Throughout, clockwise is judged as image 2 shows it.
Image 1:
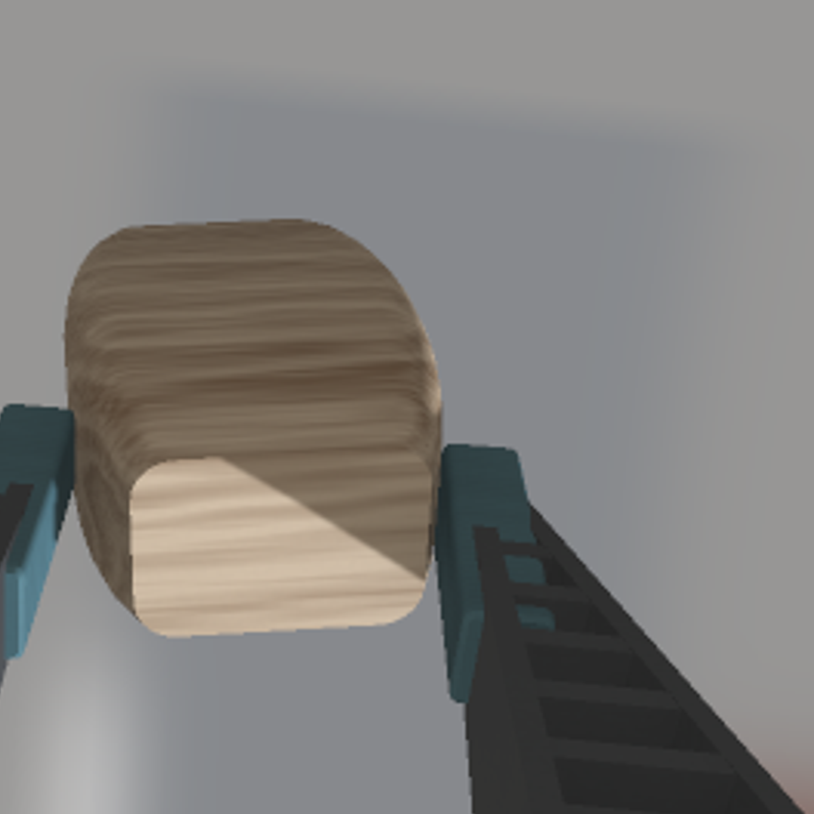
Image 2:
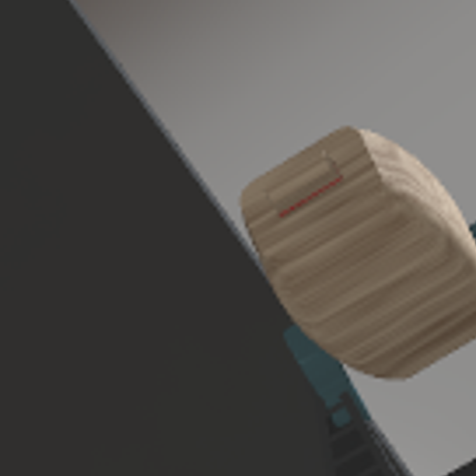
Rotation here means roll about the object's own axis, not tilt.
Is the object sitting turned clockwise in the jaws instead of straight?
yes
